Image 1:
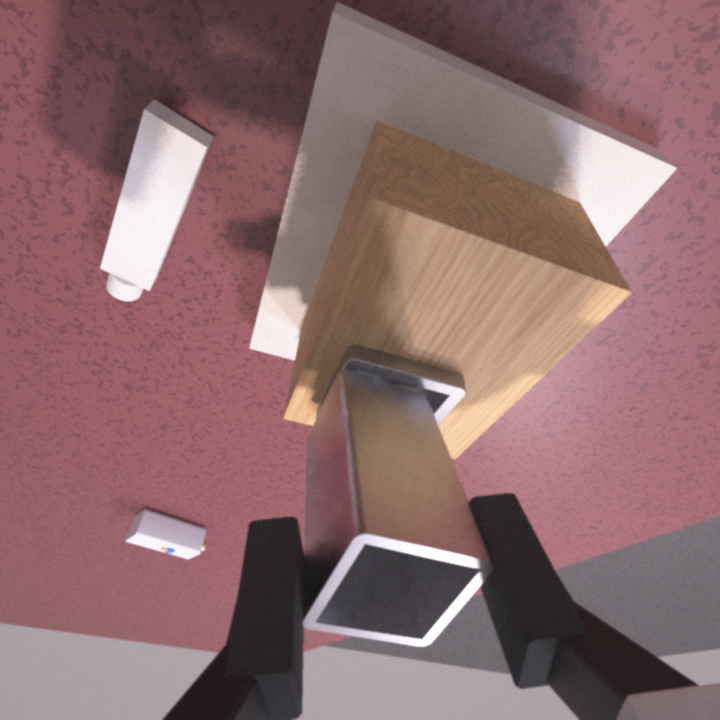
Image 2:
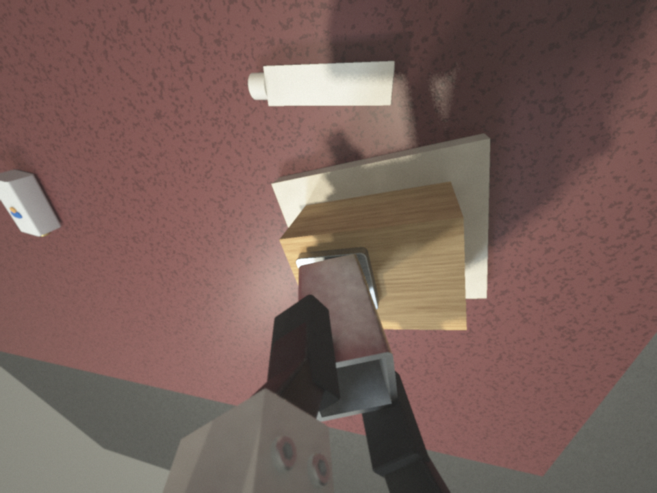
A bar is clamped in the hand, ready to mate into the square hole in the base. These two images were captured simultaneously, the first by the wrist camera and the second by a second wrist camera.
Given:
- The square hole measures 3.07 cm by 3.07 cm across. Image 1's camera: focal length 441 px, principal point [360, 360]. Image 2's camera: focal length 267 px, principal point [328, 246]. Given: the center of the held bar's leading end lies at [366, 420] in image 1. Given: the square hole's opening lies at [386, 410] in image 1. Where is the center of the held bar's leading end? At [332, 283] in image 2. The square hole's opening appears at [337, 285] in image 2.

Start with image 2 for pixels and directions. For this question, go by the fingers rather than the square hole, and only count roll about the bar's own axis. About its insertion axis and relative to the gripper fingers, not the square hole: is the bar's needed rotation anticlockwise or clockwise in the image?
anticlockwise
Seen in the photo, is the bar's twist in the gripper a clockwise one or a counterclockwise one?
It's a clockwise twist.
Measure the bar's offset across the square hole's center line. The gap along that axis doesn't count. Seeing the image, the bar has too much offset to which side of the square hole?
The left
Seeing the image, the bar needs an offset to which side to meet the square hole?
The right
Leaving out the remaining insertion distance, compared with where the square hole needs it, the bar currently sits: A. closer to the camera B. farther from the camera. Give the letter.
A
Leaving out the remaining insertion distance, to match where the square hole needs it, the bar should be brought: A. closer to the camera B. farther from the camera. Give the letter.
B
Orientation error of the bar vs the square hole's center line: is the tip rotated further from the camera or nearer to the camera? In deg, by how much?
9° further
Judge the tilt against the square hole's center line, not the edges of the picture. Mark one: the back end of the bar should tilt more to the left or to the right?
left
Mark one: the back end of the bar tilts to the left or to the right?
right
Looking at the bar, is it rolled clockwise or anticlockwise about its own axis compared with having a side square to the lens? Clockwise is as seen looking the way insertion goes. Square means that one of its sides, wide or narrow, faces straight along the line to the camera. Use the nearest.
anticlockwise
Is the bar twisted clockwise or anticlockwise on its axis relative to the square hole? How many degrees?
5° clockwise
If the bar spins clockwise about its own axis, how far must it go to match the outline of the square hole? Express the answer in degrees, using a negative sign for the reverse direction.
-5
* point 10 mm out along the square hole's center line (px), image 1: [385, 436]
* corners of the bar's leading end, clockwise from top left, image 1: [340, 367], [430, 396], [388, 466], [304, 443]
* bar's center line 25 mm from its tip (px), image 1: [376, 478]
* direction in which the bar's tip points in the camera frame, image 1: [-0.09, -0.49, 0.87]
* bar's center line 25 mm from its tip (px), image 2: [338, 318]
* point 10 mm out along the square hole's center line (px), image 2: [333, 298]
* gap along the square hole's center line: 6.6 mm
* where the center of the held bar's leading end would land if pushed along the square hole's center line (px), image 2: [335, 275]
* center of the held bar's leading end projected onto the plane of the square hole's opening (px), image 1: [367, 403]
